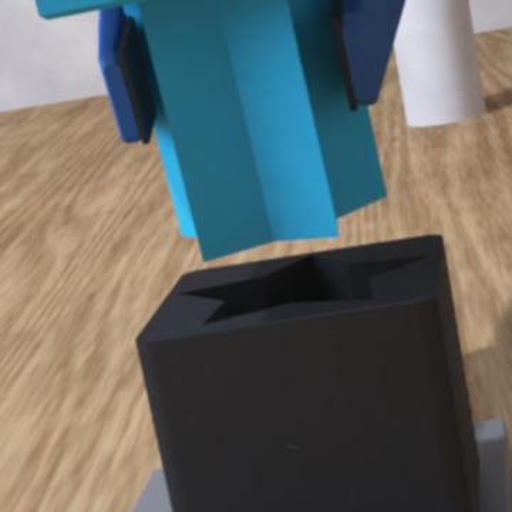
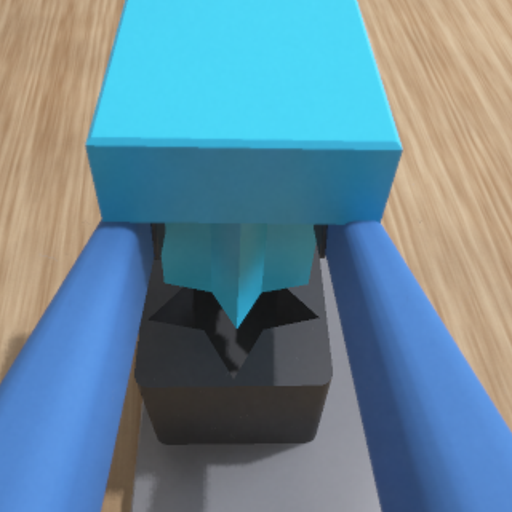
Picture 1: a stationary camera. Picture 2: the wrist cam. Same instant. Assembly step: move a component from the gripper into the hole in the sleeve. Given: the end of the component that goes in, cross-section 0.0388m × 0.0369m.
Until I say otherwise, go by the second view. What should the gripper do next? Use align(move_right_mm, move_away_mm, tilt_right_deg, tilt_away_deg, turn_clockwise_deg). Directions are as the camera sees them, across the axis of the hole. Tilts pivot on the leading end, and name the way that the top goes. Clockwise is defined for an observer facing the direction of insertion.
align(-1.1, -2.3, -2, -3, 0)
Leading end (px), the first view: x=280, y=225
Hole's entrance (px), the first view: x=299, y=284
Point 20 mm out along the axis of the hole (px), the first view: x=279, y=177
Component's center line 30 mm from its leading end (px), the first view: x=242, y=61
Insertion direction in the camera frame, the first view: [0.16, 0.95, 0.28]
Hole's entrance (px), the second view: x=233, y=294
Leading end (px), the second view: x=236, y=265
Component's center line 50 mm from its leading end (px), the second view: x=241, y=123
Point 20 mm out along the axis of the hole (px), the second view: x=232, y=255
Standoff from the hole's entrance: 12 mm
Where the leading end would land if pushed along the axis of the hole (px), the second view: x=237, y=287
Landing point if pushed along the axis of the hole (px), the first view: x=292, y=288
